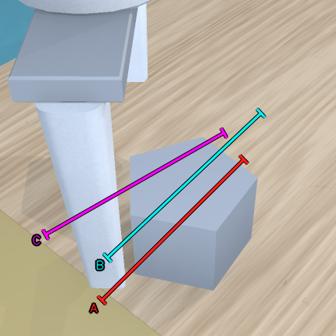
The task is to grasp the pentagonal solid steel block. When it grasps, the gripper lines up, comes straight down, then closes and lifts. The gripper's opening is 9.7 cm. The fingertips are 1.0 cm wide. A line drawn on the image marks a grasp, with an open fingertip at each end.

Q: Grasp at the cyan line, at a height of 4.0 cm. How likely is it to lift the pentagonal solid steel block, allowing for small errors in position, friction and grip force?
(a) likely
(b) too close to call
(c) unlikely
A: c
